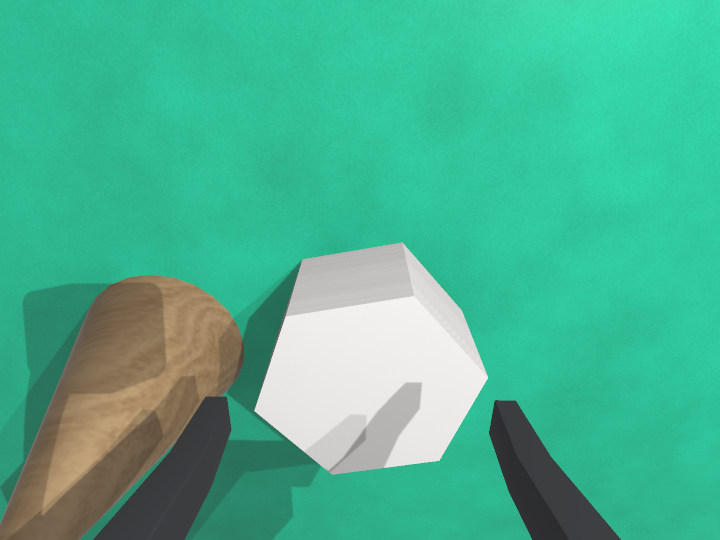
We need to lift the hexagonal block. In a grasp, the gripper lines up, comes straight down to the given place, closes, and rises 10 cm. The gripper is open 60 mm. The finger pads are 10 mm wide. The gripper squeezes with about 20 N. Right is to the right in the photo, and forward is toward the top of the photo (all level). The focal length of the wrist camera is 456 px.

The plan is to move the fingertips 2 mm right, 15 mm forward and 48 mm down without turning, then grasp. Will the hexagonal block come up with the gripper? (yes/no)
no

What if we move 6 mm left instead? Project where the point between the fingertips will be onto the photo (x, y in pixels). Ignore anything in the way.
(333, 415)

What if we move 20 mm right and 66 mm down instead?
(417, 285)

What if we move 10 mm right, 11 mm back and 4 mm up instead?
(405, 463)

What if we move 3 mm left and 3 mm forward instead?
(348, 403)

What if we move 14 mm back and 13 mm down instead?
(360, 419)

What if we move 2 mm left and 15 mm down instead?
(353, 375)

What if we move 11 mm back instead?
(360, 450)
